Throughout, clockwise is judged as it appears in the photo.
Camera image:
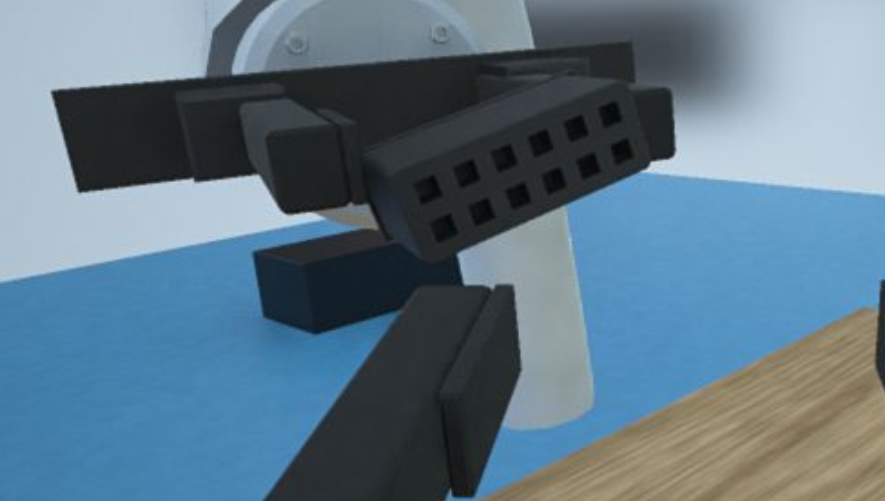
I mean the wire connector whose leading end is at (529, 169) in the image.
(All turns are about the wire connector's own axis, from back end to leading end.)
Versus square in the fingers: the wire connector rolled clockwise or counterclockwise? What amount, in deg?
Counterclockwise, 14 deg
